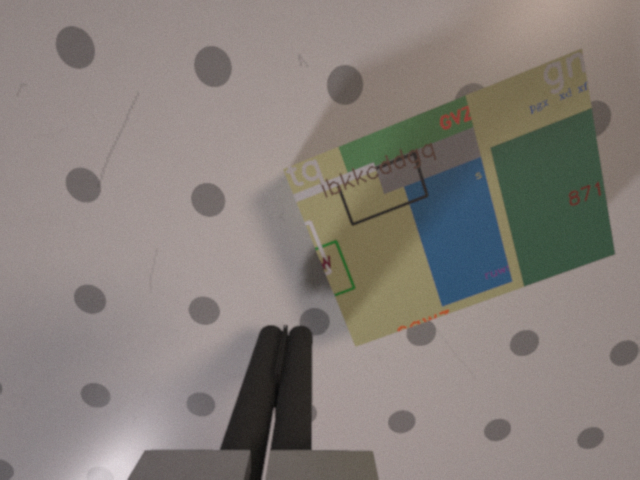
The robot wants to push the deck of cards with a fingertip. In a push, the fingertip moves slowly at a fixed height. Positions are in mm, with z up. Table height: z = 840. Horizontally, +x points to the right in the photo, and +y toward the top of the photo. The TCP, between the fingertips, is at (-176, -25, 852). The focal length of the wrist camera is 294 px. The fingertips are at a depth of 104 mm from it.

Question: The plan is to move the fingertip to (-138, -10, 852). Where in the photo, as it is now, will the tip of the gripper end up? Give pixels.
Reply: (396, 303)

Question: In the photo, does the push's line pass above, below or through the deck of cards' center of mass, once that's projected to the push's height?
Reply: Below it

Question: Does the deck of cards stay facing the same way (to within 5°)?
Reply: No

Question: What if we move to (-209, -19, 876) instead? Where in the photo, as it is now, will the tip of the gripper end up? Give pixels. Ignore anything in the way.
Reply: (154, 374)

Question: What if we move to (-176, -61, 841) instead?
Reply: (290, 405)
